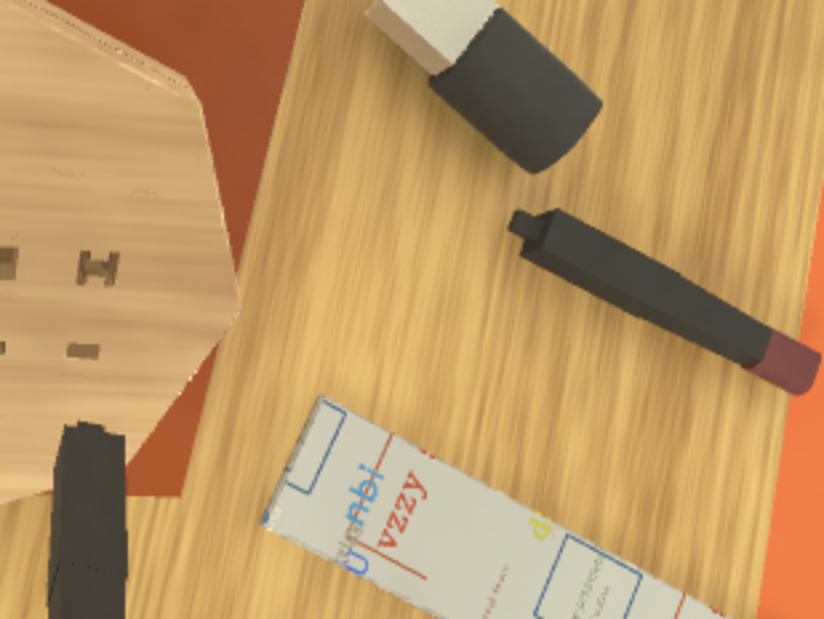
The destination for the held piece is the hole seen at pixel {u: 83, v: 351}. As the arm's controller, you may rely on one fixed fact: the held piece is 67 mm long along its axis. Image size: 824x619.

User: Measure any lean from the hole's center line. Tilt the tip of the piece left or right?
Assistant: Left
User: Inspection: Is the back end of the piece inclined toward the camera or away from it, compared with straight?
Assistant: The back end is inclined 4° toward the camera.
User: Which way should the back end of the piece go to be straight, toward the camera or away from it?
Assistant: Away from the camera, by 4°.
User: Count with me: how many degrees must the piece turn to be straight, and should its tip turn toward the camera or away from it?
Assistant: 4 degrees, toward the camera.
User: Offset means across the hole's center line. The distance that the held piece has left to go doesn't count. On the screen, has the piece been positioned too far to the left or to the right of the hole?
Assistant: It has been positioned too far to the left.
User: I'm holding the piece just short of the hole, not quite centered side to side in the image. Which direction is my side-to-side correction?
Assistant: Rightward.
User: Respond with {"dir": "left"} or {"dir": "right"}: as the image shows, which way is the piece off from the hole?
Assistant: {"dir": "left"}
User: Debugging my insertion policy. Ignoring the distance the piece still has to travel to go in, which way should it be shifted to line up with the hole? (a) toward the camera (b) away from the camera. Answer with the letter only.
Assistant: a
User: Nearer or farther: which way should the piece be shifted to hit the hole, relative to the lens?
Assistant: Nearer
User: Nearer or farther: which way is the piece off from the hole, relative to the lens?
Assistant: Farther
